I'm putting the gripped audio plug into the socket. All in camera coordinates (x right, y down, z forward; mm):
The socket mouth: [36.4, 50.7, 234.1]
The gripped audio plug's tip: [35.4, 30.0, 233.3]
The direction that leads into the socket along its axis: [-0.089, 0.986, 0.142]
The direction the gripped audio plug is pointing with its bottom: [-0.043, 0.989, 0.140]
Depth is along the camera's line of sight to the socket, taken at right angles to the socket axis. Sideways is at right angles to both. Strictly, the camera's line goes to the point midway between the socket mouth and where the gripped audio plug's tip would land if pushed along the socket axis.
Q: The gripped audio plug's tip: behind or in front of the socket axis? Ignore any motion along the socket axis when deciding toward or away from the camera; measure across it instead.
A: behind
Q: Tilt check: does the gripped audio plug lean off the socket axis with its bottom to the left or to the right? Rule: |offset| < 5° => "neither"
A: neither
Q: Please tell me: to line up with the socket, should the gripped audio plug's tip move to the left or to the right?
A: right
